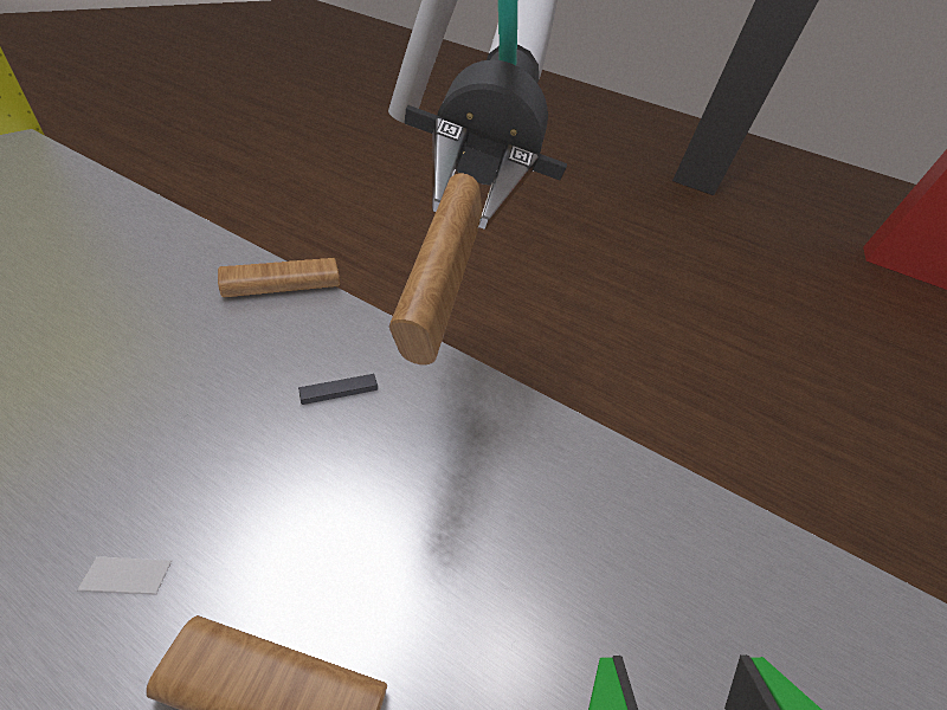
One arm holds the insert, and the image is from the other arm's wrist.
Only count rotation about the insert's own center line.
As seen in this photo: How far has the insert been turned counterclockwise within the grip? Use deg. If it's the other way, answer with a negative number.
20
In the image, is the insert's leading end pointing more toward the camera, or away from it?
Toward
